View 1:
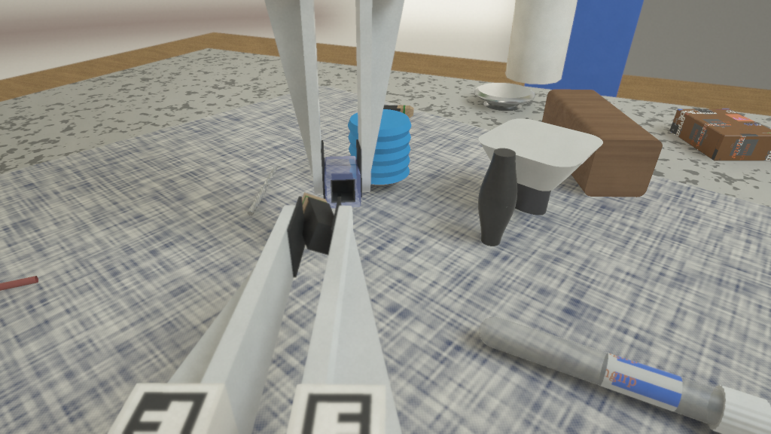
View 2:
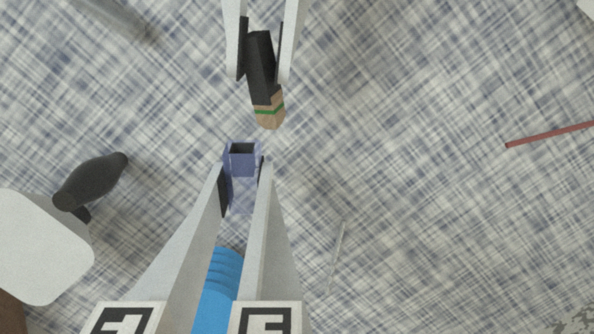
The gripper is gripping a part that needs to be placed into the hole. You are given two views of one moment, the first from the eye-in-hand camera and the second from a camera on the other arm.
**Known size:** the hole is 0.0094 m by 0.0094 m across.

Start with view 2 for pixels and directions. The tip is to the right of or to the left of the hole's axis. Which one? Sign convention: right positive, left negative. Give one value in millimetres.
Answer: 14

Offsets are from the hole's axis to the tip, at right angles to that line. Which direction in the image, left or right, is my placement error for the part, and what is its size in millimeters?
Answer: Right, 14 mm

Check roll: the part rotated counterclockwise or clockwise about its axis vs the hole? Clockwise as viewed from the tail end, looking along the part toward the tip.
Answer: clockwise

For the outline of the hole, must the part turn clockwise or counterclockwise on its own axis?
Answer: counterclockwise

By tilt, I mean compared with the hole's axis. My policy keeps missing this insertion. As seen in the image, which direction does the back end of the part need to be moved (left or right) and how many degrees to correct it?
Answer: Right, 9 degrees

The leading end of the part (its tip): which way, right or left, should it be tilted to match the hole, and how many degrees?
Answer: Left, 9°

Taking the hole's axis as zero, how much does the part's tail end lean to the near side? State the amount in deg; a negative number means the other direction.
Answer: 0

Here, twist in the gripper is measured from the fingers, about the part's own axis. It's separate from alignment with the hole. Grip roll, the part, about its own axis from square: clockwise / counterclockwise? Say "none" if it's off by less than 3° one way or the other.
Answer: clockwise
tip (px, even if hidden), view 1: [309, 203]
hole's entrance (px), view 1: [343, 191]
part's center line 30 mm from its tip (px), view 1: [320, 230]
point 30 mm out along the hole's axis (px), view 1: [346, 216]
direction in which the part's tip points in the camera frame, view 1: [-0.27, -0.34, 0.90]
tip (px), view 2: [273, 126]
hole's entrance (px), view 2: [242, 147]
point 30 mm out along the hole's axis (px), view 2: [235, 80]
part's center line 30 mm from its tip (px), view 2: [258, 56]
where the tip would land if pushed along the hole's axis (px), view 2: [274, 146]
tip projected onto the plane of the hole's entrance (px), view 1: [310, 195]

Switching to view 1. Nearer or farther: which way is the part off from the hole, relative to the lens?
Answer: Farther

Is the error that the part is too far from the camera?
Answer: Yes
